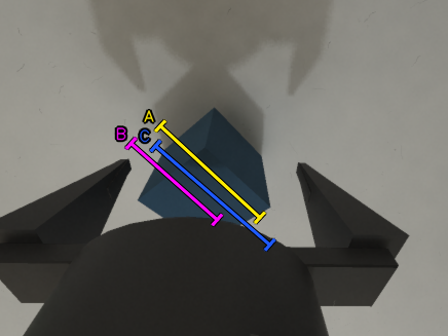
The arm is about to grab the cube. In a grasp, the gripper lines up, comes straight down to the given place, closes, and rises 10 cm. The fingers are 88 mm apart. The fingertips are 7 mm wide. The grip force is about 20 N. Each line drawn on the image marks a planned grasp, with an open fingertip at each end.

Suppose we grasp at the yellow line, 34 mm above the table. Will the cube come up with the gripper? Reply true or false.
true
